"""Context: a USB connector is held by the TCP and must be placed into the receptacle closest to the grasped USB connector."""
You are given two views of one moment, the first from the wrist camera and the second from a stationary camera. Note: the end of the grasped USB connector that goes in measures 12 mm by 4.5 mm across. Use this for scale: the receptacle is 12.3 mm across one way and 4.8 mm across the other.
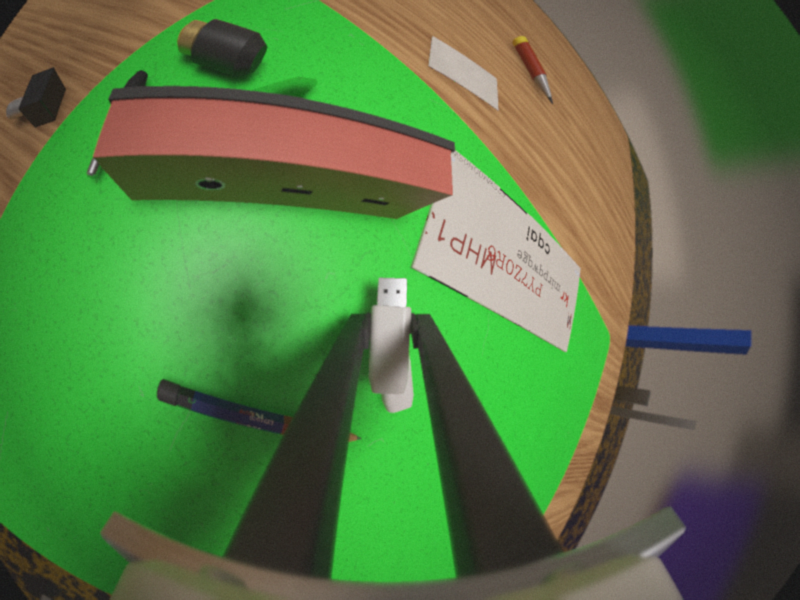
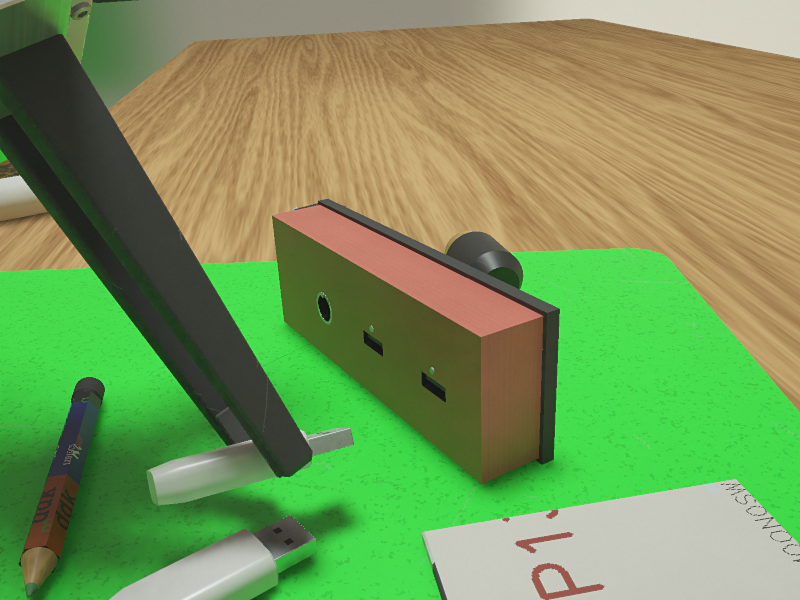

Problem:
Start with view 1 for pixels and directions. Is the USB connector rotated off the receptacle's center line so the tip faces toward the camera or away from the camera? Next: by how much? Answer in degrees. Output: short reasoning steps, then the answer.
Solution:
If it were straight, the USB connector would be seen about 86° from end-on
It's seen about 81° from end-on
Its back end leans 86 - 81 = 5° toward the camera, so its tip points away from the camera
=> Away, 5°
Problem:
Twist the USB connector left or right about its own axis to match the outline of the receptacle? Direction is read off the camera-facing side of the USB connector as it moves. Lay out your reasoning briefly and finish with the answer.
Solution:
Across its tip, its midline runs from [378, 278] to [406, 279]
Matched to the receptacle, that would run from [380, 277] to [404, 280]
So it's rolled about 29° left
=> Right
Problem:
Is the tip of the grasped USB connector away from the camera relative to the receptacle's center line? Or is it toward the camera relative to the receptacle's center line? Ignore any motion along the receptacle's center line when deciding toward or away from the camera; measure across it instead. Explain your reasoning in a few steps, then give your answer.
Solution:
View 1: tip at [392, 278], receptacle at [375, 202]
View 2: tip at [344, 436], receptacle at [433, 386]
Let g be the gap along the axis, d the offset away from view 1's camera, and s the offset to the right in view 1
s ≈ 7.6 mm
In view 1 it looks 32.5 mm out along the axis: 0.95 g + 0.32 d - 0.01 s = 32.5
In view 2 it looks 4.2 mm across the axis (down is positive): 0.99 d + 0.12 s = 4.2
Solving: g = 33.2 mm, d = 3.3 mm
=> Away
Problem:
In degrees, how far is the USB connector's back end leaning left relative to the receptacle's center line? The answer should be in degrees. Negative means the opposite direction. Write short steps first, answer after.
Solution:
Tip at [392, 278]
30 mm back along its center line: [389, 349]
If it were straight, that would be at [392, 348]
The difference has a component of 3.1 px left
At about 2.33 px/mm, that's 3.1 / 2.33 = 1.3 mm
Its back end leans asin(1.3 / 30) = 2° that way, so its tip points right
=> +2
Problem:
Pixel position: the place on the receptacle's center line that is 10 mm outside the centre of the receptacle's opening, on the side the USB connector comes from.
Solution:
[375, 224]
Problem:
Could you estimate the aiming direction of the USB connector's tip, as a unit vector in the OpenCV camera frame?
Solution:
[0.04, -1.00, 0.09]
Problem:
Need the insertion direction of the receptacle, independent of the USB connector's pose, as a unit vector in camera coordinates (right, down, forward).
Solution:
[0.00, -1.00, 0.00]
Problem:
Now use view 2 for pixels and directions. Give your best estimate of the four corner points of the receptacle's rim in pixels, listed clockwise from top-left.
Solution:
[421, 371], [445, 388], [445, 403], [421, 385]
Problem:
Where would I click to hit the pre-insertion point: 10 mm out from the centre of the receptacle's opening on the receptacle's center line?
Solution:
[403, 397]
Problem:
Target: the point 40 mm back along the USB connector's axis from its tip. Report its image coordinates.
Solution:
[189, 477]
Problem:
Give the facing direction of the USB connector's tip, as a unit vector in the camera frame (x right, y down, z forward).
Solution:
[0.89, -0.17, 0.43]
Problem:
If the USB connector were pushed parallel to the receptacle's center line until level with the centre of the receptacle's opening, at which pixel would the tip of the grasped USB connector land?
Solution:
[450, 397]
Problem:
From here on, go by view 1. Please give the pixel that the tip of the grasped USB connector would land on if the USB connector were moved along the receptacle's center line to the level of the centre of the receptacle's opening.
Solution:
[392, 204]
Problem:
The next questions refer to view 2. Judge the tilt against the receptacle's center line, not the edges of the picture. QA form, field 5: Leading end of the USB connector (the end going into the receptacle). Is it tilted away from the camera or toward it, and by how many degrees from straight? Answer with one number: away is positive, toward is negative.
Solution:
-2°
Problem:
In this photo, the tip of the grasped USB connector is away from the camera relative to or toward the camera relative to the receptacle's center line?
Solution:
Toward
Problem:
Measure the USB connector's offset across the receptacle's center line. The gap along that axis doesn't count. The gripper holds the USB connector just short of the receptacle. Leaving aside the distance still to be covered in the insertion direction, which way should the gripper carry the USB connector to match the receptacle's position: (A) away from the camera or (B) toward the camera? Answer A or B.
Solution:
A
